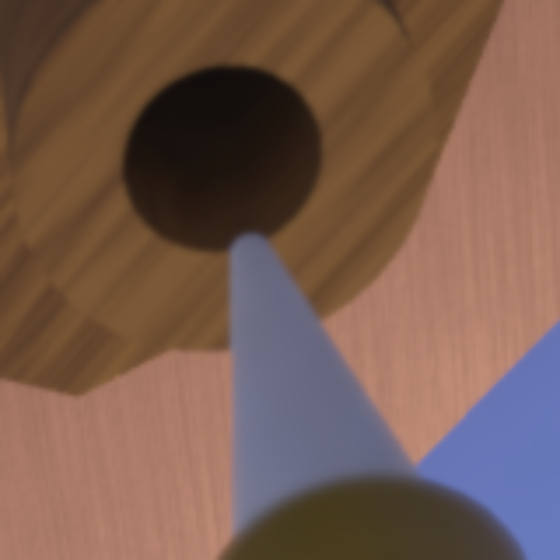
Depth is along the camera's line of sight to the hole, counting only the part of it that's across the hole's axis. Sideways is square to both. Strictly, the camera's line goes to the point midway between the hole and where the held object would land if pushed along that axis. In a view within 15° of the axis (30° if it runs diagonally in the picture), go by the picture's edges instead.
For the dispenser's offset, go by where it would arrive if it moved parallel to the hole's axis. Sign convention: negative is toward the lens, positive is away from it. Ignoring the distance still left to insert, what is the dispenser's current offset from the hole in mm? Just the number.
1.1
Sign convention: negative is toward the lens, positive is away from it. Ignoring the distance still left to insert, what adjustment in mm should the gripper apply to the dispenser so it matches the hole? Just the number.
-1.1
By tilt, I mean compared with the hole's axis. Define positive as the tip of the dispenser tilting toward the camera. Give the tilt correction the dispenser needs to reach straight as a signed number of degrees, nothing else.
3
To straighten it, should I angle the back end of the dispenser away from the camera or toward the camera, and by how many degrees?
Away from the camera, 3 degrees
